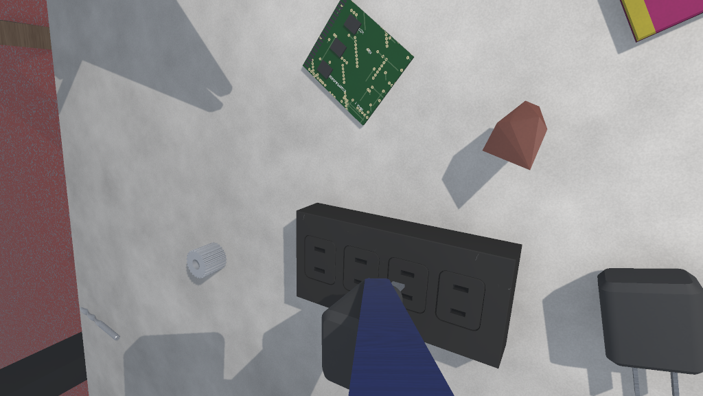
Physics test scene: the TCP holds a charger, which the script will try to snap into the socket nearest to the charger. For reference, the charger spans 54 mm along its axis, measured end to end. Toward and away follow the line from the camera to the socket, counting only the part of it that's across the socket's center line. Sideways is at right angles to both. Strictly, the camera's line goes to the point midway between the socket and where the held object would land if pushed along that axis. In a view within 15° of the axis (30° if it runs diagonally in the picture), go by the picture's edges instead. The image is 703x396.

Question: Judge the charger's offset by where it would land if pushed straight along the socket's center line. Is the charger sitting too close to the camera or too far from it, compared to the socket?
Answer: Too far

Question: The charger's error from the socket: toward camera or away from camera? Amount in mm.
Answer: Away from camera, 2.2 mm.
